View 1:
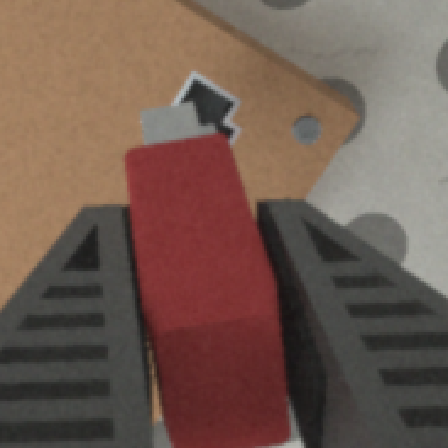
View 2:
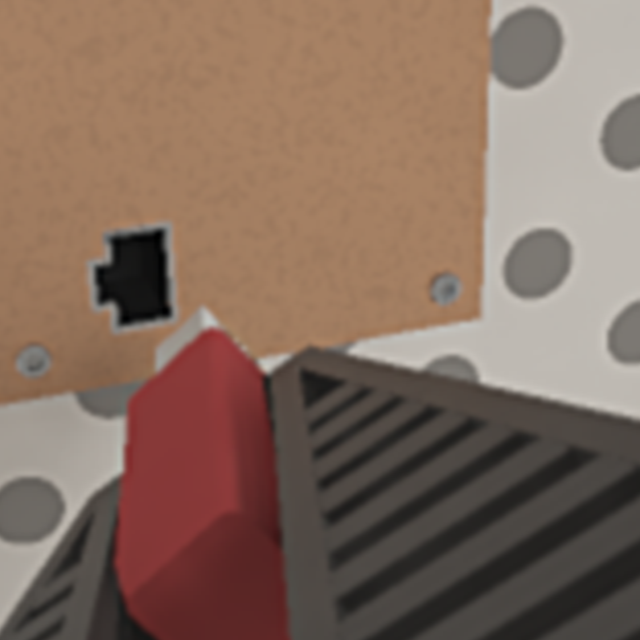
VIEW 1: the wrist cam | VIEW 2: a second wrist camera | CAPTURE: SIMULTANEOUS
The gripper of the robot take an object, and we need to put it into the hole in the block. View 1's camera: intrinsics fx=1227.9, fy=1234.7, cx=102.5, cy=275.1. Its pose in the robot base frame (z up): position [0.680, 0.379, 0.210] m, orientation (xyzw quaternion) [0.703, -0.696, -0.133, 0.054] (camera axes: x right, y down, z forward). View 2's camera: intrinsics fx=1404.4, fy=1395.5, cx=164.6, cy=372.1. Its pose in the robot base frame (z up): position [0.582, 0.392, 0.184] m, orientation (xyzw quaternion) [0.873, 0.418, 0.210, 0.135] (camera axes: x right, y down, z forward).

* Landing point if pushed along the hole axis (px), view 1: [182, 119]
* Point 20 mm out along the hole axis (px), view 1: [186, 147]

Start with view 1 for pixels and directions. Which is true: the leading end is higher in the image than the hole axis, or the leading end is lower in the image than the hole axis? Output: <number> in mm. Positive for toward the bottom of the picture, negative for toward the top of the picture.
-0.9

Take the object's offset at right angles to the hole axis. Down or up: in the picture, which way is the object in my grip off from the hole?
up
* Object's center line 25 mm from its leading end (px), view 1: [192, 240]
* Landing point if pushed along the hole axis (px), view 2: [155, 275]

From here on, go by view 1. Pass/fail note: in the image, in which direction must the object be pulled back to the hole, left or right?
Right

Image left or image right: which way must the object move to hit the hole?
Image right
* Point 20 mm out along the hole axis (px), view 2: [185, 343]
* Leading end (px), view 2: [218, 365]

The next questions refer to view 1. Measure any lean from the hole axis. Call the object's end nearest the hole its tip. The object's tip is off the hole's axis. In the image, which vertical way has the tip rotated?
Up

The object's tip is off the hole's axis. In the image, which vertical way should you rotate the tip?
Down

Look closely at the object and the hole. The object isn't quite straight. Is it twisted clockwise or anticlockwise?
anticlockwise

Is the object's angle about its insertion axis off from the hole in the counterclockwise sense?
Yes.
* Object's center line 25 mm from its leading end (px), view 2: [228, 457]
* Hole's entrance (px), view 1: [192, 125]
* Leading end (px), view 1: [172, 149]

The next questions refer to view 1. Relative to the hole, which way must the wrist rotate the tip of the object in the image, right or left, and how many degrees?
Right, 8 degrees
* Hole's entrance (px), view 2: [141, 278]
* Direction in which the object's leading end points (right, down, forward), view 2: [0.00, -0.33, 0.94]

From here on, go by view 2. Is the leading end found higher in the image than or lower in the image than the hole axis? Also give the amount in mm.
0.1 mm higher
